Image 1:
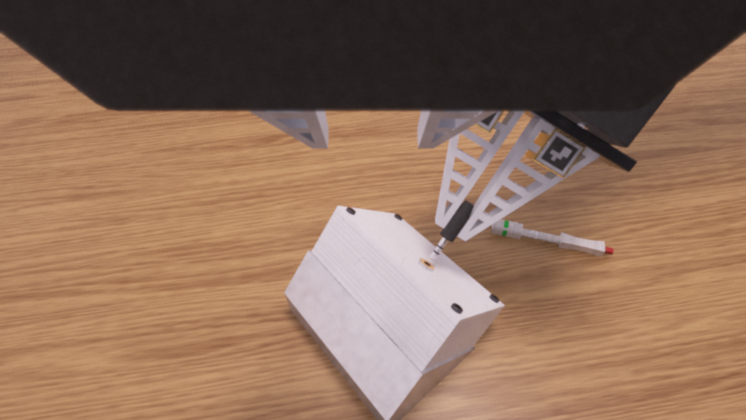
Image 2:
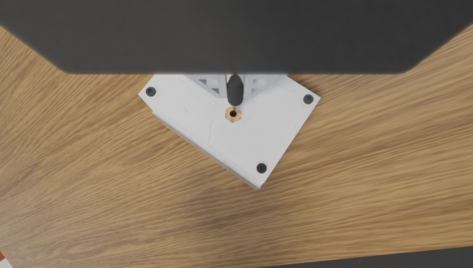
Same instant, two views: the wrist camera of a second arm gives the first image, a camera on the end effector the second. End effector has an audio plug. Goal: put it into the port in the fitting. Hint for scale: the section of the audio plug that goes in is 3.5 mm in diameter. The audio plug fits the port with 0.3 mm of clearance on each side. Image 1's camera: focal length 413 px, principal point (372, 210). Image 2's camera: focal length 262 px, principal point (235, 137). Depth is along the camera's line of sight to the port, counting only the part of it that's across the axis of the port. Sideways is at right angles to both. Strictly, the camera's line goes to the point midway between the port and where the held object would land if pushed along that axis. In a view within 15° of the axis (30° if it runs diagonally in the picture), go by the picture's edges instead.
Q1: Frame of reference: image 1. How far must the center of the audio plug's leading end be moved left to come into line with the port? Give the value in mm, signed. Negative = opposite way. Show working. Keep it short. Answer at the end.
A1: Tip at (432, 259), port at (427, 263)
Gap along the axis ≈ 2.8 mm
Pushed straight in, it lands at (429, 263)
Its miss has a component of 1.4 px right
Scale that way ≈ 1.94 px/mm
Offset = 1.4 / 1.94 = 0.7 mm
Final answer: 0.7
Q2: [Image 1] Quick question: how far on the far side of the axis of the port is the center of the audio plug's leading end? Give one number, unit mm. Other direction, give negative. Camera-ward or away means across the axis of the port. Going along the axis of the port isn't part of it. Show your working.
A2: Image 1: tip at (432, 259), port at (427, 263)
Image 2: tip at (235, 108), port at (233, 113)
Let g be the gap along the axis, d the offset away from image 1's camera, and s the offset to the right in image 1
s ≈ 0.7 mm
In image 1 it looks 3.4 mm out along the axis: 0.95 g + 0.31 d = 3.4
In image 2 it looks 3.0 mm out along the axis: 0.32 g + 0.92 d - 0.24 s = 3.0
Solving: g = 2.8 mm, d = 2.5 mm
Final answer: 2.5
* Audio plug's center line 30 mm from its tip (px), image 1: (463, 212)
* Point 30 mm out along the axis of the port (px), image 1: (459, 216)
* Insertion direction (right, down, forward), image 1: [-0.50, 0.82, 0.27]
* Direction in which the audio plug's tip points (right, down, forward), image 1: [-0.50, 0.83, 0.27]
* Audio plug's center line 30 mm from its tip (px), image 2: (235, 85)
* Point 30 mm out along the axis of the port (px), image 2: (232, 92)
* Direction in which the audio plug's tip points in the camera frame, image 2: [0.00, 0.24, 0.97]
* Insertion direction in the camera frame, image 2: [0.00, 0.23, 0.97]
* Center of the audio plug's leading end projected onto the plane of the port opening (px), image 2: (235, 110)
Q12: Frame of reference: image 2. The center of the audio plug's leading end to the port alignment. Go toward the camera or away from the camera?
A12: Toward
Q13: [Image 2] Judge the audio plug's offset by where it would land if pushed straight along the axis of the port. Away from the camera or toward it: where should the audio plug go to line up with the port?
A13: Toward it
